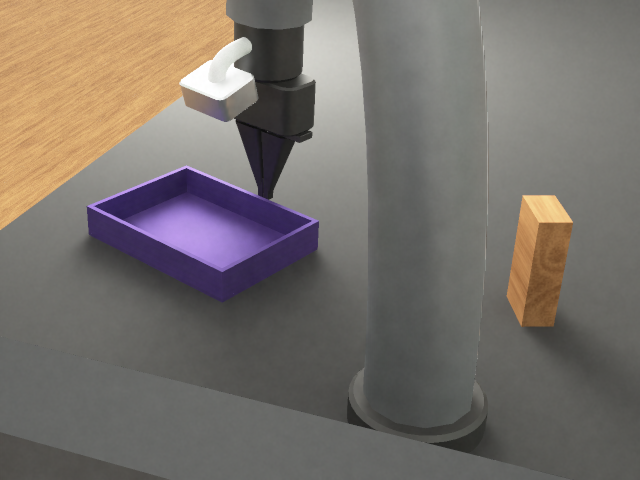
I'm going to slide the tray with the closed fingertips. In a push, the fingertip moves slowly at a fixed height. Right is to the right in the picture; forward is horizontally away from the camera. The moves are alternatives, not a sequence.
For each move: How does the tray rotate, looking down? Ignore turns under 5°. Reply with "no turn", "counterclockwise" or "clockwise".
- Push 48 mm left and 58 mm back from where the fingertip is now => no turn
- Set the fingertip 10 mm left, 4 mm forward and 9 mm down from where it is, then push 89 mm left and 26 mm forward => counterclockwise
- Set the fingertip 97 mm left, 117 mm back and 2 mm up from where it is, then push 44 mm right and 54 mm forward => no turn
